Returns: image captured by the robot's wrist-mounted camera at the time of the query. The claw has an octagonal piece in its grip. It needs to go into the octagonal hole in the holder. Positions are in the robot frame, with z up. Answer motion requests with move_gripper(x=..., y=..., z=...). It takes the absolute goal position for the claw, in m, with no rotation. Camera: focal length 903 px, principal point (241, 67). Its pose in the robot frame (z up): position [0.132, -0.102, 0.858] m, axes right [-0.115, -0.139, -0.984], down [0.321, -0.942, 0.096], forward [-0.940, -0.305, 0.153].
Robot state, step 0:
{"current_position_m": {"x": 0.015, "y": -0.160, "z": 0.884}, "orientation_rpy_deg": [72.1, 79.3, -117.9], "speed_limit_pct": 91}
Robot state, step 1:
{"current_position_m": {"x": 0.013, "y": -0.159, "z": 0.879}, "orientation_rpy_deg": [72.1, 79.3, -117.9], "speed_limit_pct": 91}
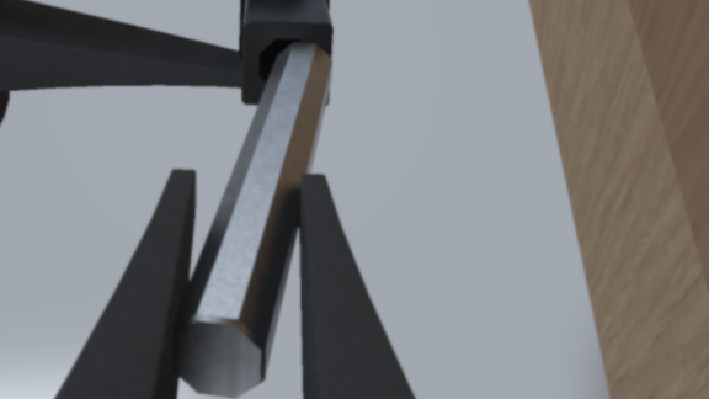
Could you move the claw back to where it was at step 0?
move_gripper(x=0.015, y=-0.160, z=0.884)
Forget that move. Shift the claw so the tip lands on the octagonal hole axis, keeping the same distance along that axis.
move_gripper(x=0.013, y=-0.158, z=0.883)
